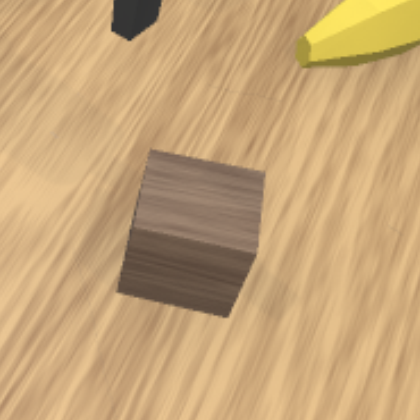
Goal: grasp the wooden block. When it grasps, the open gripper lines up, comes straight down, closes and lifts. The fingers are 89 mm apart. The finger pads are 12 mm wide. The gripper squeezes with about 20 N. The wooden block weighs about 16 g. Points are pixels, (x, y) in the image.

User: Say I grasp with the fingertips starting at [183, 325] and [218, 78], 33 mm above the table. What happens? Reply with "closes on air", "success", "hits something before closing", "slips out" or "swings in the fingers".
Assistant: closes on air
